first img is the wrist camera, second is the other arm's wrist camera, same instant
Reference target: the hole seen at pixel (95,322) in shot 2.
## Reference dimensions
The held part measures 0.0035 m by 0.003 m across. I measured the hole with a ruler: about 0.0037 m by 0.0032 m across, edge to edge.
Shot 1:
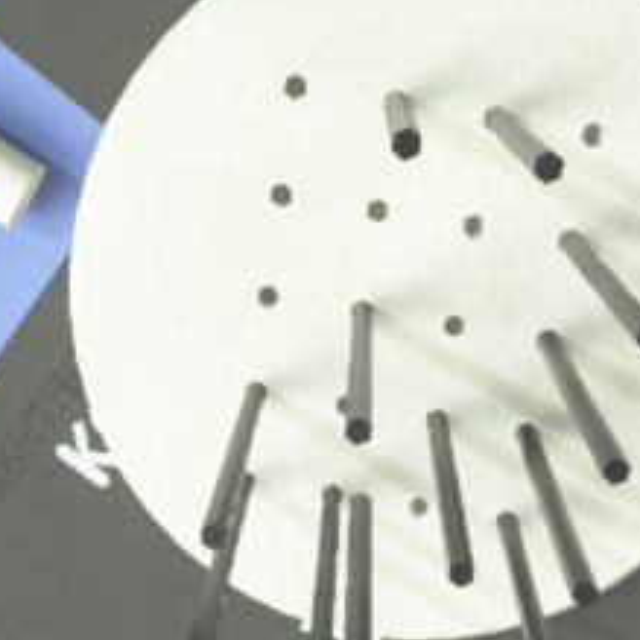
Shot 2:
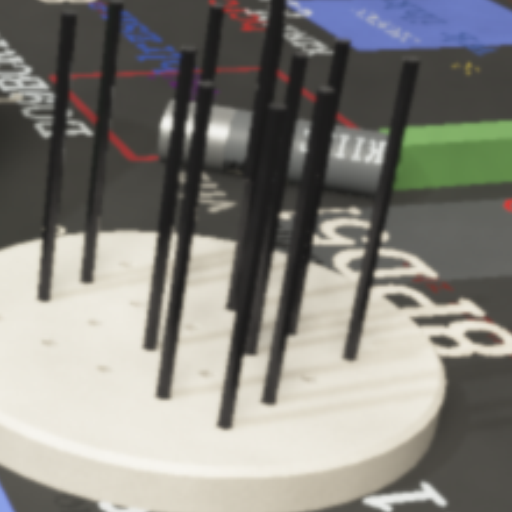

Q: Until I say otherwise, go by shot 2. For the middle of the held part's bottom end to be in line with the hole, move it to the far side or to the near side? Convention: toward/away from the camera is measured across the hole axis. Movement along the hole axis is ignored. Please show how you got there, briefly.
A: Tip at (249,179), hole at (95,322)
Gap along the axis ≈ 42.4 mm
Pushed straight in, it lands at (219,371)
Its miss has a component of 33.7 px to the near side
Scale that way ≈ 2.11 px/mm
Offset = 33.7 / 2.11 = 16.0 mm
Final answer: Far side

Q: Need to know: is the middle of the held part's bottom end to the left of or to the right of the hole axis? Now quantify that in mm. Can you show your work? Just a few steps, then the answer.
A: Tip at (249,179), hole at (95,322)
Gap along the axis ≈ 42.4 mm
Pushed straight in, it lands at (219,371)
Its miss has a component of 129.0 px right
Scale that way ≈ 4.71 px/mm
Offset = 129.0 / 4.71 = 27.4 mm
Final answer: 27.4 mm right

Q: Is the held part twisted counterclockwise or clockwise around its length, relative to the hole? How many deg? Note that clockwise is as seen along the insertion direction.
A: Can't tell exactly from this view: somewhere between 18° clockwise and 12° counterclockwise. I'd look again from closer, or from another side.
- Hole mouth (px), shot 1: (378,210)
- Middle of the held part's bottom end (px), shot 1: (360,503)
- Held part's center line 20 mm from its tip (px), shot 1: (359,560)
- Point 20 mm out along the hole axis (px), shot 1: (378,231)
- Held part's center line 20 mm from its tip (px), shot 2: (266,78)
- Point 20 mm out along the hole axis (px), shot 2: (104,238)
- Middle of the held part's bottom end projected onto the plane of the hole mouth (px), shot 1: (362,413)
